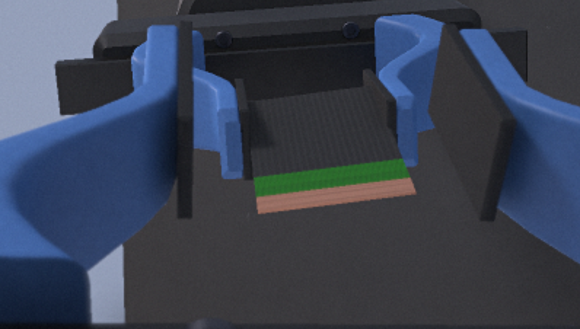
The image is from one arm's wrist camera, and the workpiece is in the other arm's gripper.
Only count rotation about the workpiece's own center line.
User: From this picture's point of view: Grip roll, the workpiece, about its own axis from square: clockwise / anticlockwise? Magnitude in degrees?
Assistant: 4.1° anticlockwise
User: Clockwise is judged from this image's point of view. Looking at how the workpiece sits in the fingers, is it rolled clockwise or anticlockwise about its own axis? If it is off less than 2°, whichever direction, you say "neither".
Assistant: Anticlockwise
